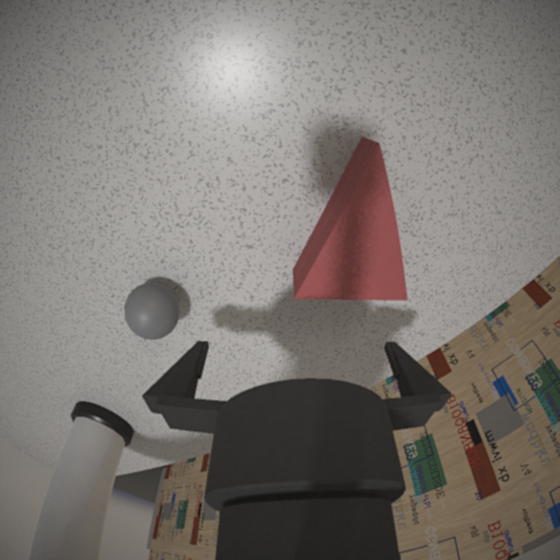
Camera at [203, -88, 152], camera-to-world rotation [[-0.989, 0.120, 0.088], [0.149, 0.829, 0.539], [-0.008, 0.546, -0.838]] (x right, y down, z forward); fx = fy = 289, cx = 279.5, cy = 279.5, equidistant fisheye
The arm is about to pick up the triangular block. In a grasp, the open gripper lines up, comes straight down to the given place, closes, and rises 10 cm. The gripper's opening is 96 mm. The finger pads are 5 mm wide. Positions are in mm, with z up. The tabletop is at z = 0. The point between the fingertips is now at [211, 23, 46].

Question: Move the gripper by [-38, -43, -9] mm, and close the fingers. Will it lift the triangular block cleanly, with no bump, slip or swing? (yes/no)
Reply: no
